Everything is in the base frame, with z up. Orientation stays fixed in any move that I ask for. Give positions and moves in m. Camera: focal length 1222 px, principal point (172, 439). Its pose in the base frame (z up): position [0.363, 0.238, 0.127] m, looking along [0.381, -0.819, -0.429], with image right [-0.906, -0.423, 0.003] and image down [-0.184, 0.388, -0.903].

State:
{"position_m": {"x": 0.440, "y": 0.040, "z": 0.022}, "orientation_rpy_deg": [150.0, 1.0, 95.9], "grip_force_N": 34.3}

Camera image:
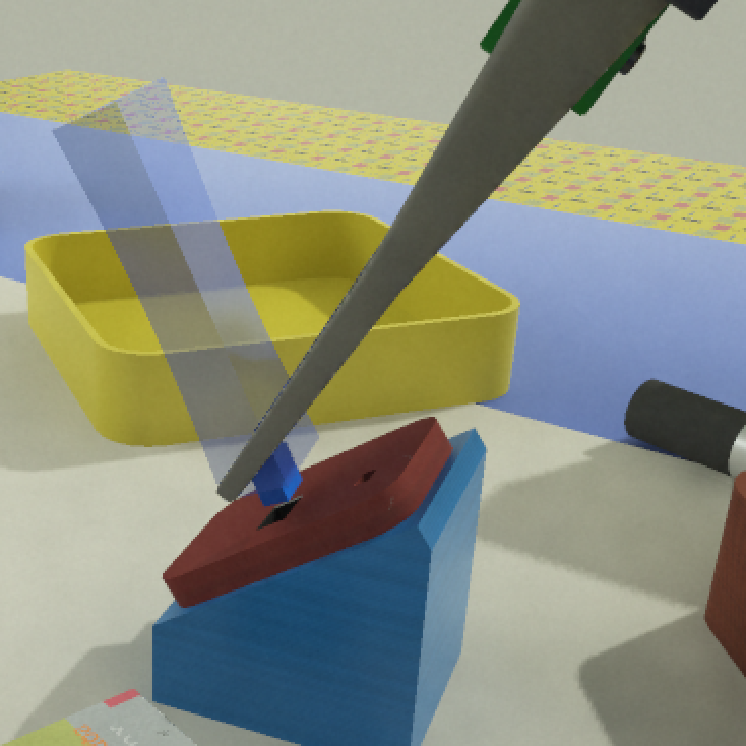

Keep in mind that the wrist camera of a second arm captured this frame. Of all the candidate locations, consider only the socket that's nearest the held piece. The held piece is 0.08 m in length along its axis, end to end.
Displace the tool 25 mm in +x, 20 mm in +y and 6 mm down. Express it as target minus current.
{"x": 0.025, "y": 0.020, "z": -0.006}
